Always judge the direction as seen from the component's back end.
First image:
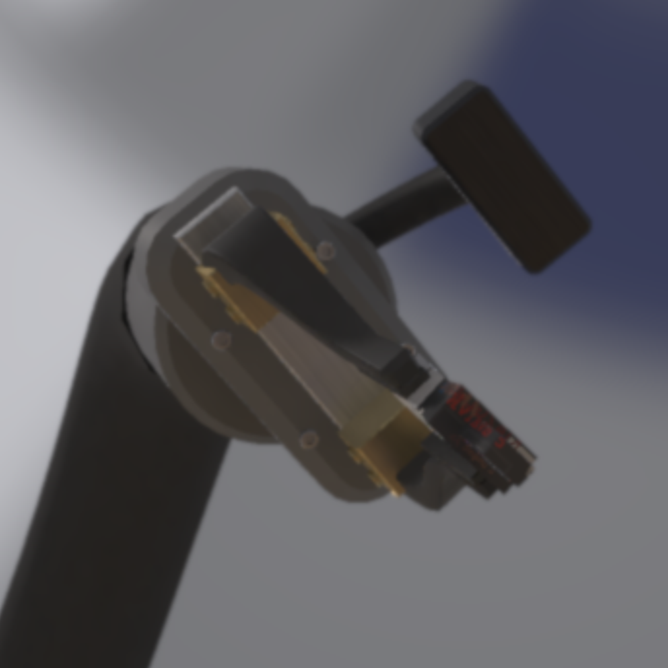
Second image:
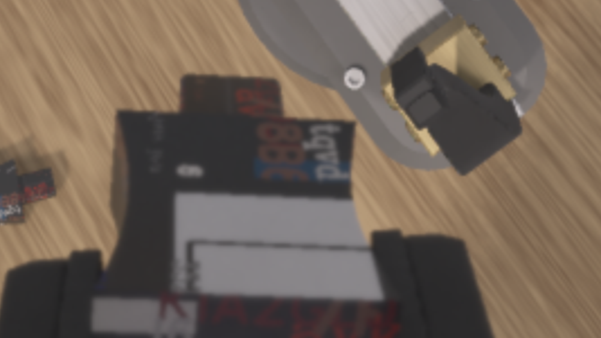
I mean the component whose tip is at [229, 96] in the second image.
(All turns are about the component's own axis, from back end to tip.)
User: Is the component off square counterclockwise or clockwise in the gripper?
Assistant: clockwise
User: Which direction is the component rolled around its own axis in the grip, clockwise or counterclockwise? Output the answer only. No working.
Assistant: clockwise
